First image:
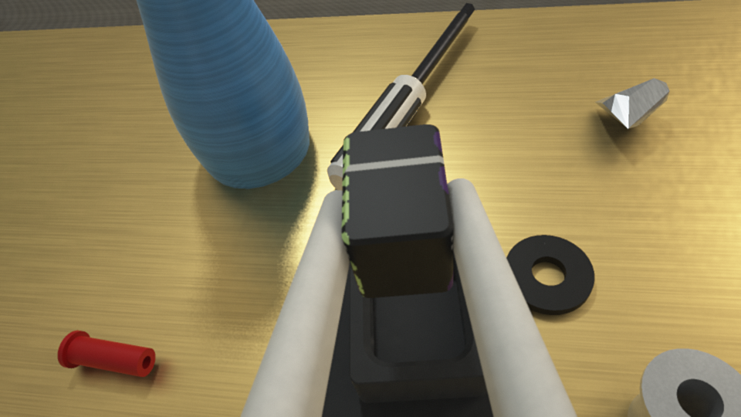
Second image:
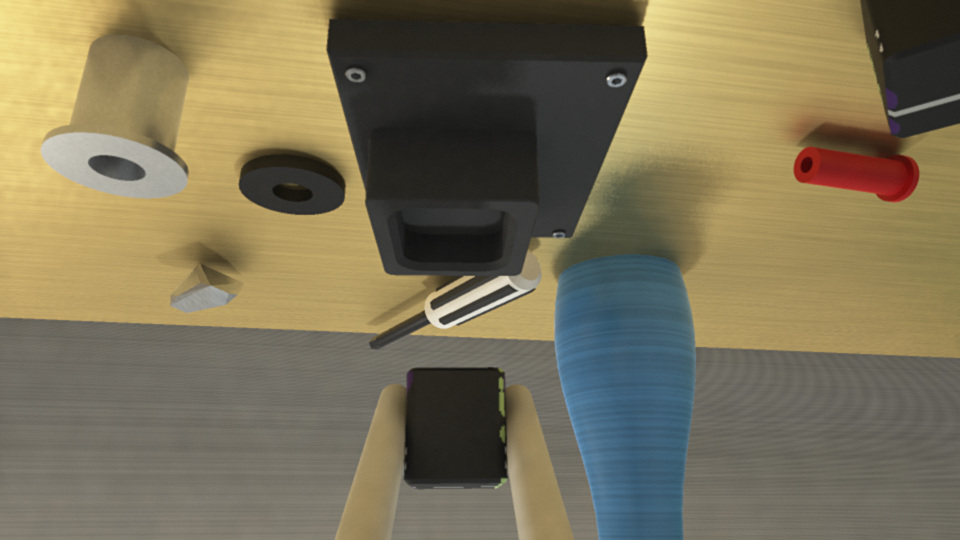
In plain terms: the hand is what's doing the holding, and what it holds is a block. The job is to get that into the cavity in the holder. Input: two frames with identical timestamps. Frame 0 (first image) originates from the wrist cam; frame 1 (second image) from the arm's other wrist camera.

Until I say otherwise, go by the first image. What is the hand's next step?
It's lined up and straight, so guide it straight in.
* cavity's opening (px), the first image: (414, 299)
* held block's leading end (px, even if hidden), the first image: (402, 240)
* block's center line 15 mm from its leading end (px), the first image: (397, 205)
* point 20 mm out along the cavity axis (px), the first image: (410, 267)
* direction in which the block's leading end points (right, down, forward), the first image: [0.13, 0.59, 0.79]
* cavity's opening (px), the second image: (453, 243)
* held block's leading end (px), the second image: (456, 380)
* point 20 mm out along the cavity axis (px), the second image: (452, 313)
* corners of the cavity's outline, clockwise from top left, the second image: (392, 211), (512, 212), (501, 269), (404, 268)
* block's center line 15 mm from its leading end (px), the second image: (455, 442)
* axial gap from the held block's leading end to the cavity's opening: 0.0379 m
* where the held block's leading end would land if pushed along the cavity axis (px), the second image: (457, 240)
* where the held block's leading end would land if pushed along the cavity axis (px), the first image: (411, 305)

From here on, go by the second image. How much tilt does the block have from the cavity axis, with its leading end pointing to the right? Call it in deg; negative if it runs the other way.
0

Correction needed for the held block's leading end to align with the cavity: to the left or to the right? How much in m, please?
0.0011 m left

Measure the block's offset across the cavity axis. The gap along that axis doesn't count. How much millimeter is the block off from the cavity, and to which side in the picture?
1.1 mm to the right
